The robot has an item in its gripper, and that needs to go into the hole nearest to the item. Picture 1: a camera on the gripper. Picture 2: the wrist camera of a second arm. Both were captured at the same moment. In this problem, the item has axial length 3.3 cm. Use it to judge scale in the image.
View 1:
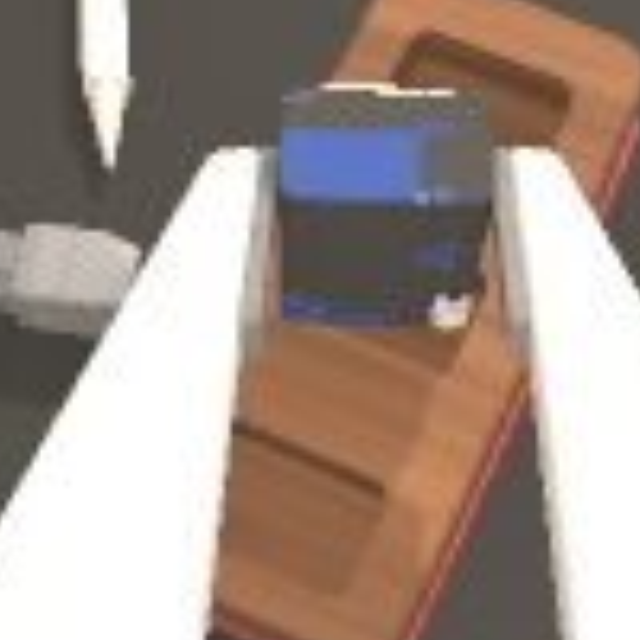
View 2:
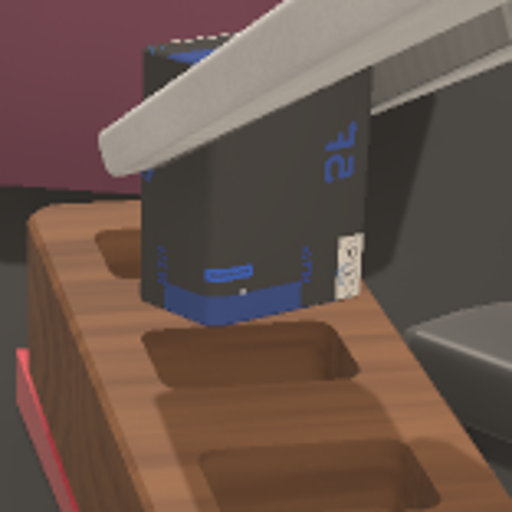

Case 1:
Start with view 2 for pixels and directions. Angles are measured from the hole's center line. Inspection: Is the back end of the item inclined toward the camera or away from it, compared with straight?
The back end is inclined 8° away from the camera.
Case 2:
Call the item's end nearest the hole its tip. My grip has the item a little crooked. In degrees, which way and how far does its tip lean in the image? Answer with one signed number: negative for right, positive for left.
-2°
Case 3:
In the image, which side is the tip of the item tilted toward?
Right
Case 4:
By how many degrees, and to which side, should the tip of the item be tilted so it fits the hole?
2° to the left
